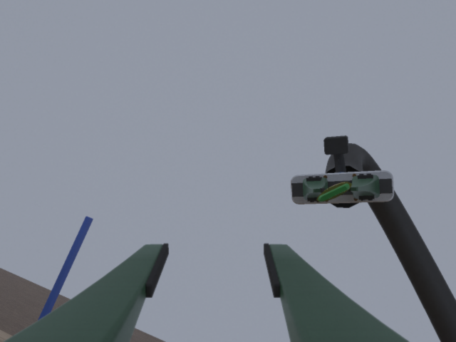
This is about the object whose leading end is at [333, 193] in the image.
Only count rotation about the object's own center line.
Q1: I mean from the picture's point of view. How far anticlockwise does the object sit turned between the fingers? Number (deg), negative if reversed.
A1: 24

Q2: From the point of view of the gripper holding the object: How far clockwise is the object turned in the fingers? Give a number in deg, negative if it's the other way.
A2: 24

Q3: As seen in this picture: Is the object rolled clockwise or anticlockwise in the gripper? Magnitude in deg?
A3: 24° anticlockwise

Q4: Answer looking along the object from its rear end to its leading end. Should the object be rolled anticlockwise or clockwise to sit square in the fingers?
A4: anticlockwise
